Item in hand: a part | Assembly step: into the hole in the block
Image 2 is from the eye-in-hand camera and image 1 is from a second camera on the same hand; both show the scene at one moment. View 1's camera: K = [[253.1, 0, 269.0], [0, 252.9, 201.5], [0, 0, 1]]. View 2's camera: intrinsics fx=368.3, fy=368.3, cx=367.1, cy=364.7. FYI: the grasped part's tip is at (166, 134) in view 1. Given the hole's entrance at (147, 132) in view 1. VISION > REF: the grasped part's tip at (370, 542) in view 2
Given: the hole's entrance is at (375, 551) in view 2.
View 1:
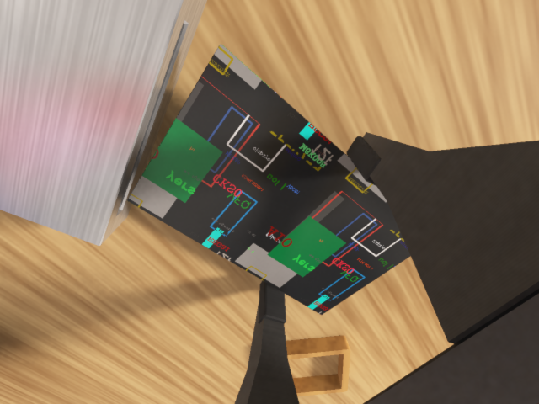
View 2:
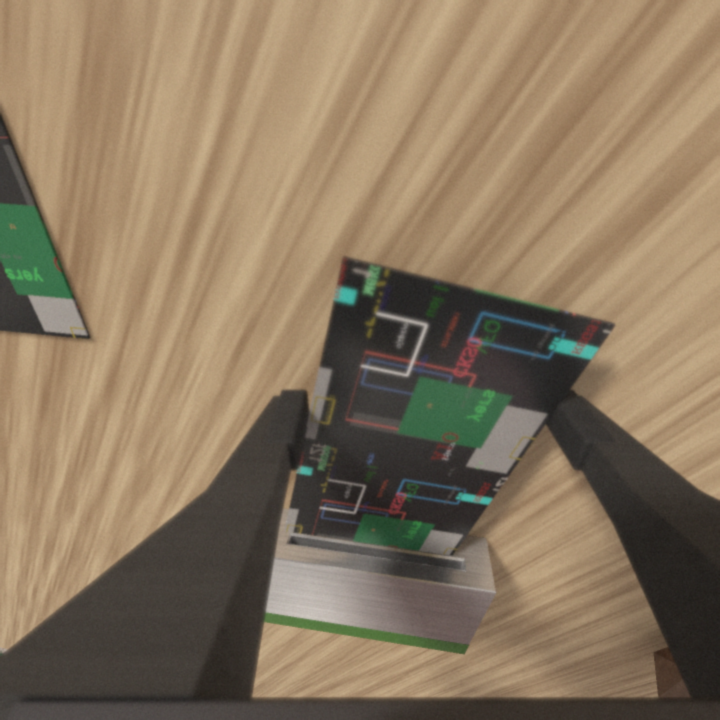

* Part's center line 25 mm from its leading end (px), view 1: (240, 186)
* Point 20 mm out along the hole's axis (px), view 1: (215, 166)
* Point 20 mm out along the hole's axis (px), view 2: (382, 512)
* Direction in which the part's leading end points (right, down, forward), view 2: [-0.24, 0.80, 0.55]
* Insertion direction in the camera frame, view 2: [-0.08, 0.84, 0.54]
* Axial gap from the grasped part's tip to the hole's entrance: 4.6 mm
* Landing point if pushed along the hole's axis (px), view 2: (369, 551)
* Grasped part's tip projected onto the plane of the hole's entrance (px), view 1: (149, 126)
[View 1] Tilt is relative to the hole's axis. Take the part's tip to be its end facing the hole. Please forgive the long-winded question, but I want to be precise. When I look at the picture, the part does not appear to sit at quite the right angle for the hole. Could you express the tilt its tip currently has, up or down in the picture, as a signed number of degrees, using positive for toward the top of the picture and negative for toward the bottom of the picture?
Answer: +9°
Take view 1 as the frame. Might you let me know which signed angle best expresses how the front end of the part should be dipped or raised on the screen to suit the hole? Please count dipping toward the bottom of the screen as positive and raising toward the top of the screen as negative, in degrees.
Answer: +9°
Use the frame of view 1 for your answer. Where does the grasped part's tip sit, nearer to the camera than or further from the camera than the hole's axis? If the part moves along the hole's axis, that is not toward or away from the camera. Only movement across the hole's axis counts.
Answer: Nearer
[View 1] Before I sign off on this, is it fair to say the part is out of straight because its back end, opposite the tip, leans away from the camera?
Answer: Yes
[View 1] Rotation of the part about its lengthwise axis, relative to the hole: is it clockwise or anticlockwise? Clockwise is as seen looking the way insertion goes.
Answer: Anticlockwise
